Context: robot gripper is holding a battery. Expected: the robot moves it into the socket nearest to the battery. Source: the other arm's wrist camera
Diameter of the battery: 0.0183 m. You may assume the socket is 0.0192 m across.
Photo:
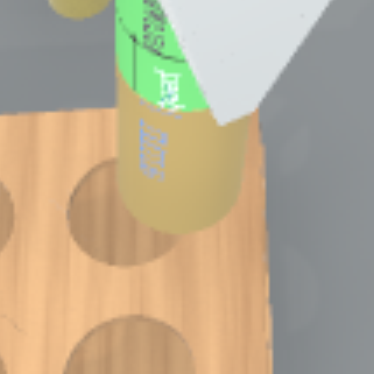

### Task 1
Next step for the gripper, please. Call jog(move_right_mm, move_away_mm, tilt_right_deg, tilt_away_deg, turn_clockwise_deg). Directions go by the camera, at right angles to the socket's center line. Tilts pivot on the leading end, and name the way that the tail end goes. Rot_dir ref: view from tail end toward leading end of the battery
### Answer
jog(-8.3, 2.9, -6, 2, 0)
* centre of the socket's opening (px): (130, 209)
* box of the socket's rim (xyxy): [67, 154, 192, 266]
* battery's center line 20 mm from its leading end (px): (183, 116)
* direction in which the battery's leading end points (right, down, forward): [-0.17, 0.53, 0.83]
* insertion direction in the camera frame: [-0.06, 0.54, 0.84]
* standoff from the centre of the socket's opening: 11.7 mm
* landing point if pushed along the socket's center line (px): (186, 212)
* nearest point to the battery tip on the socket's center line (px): (121, 175)
